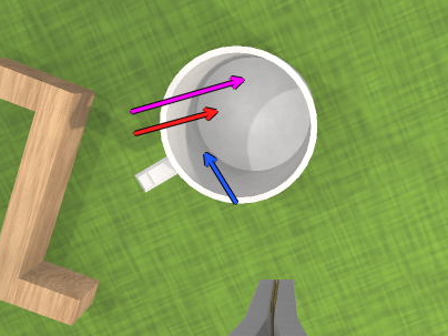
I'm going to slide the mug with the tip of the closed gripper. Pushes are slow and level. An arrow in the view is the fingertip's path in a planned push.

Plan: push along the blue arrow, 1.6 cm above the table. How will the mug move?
It slides, and turns clockwise by about 15° (seen from above).
